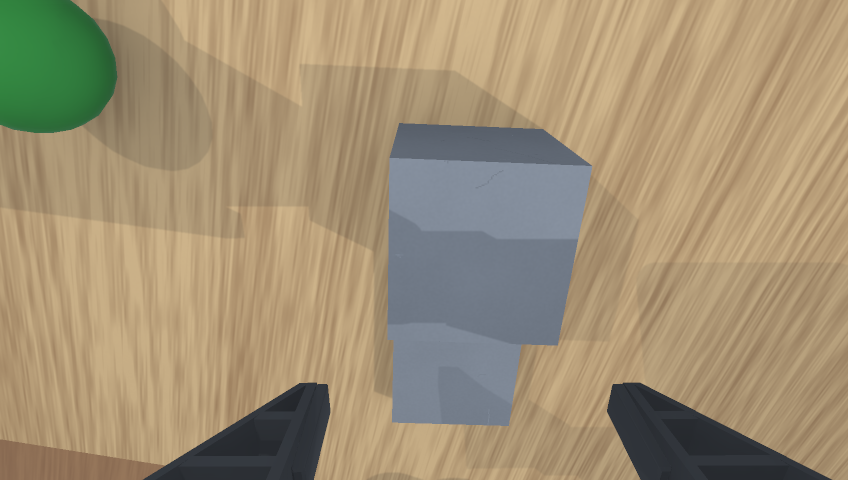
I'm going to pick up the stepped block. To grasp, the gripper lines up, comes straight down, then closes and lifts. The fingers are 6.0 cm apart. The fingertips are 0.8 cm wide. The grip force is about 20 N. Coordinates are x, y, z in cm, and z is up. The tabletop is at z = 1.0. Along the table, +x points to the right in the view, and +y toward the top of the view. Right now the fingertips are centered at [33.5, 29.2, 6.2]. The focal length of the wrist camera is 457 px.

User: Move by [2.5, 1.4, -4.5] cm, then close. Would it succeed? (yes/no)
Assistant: no

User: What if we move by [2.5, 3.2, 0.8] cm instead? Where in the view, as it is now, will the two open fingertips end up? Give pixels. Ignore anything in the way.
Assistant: [452, 285] and [805, 285]
